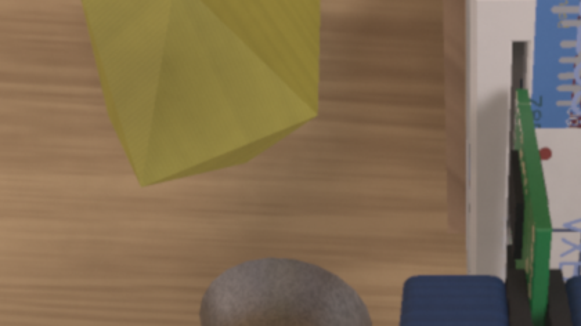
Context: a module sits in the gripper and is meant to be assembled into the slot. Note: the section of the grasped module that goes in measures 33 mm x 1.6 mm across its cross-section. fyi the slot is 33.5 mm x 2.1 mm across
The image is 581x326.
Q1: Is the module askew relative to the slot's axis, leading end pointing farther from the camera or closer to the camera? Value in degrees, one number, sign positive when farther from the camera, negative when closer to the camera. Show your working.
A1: If it were straight, the module would be seen about 31° from end-on
It's seen about 29° from end-on
Its back end leans 31 - 29 = 2° closer to the camera, so its leading end points farther from the camera
So: 2
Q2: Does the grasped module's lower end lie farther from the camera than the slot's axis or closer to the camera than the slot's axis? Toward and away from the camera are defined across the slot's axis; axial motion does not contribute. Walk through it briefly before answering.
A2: Leading end at [516, 196], slot at [516, 153]
Gap along the axis ≈ 4.5 mm
Pushed straight in, it lands at [515, 181]
Its miss has a component of 27.5 px farther from the camera
Scale that way ≈ 5.9 px/mm
Offset = 27.5 / 5.9 = 4.7 mm
So: Farther
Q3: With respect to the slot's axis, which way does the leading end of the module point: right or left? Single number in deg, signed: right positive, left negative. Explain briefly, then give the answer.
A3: Leading end at [516, 196]
10 mm back along its center line: [520, 233]
If it were straight, that would be at [521, 235]
The difference has a component of 0.7 px left
At about 7.52 px/mm, that's 0.7 / 7.52 = 0.1 mm
Its back end leans asin(0.1 / 10) = 1° that way, so its leading end points right
So: 1
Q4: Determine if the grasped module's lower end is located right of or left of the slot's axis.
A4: Left
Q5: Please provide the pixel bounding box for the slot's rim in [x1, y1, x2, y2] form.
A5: [505, 42, 528, 247]
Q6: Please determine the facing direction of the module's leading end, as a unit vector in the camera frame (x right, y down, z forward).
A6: [0.02, -0.51, 0.86]
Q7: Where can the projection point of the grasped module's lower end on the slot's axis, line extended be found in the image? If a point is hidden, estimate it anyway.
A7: [518, 168]
